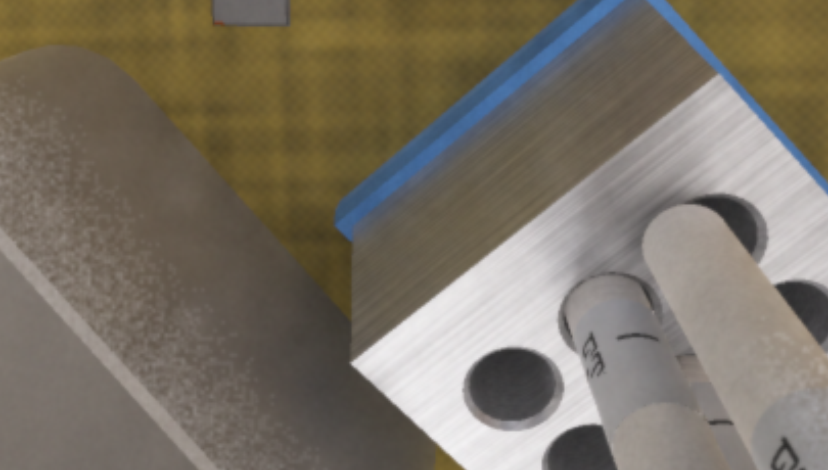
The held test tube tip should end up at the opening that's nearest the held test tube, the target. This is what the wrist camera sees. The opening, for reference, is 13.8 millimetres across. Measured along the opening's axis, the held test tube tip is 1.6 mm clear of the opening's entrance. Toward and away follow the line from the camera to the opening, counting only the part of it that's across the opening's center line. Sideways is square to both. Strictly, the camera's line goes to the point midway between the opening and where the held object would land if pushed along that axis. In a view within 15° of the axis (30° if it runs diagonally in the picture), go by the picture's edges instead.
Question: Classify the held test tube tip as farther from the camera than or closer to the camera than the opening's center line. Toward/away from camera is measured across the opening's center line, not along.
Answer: Closer
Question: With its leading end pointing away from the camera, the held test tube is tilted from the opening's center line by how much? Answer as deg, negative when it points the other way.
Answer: 4
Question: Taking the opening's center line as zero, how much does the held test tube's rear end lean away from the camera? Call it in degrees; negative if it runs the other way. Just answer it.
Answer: -4
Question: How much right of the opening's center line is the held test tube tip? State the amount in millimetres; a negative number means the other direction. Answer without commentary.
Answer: -3.5
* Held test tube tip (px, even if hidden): (684, 241)
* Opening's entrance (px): (713, 241)
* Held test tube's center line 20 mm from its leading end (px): (726, 306)
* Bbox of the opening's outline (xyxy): [666, 200, 760, 282]
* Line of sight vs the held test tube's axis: 29°
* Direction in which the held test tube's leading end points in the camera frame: [0.07, -0.27, 0.96]
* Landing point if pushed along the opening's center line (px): (681, 236)
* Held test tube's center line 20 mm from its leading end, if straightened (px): (729, 315)
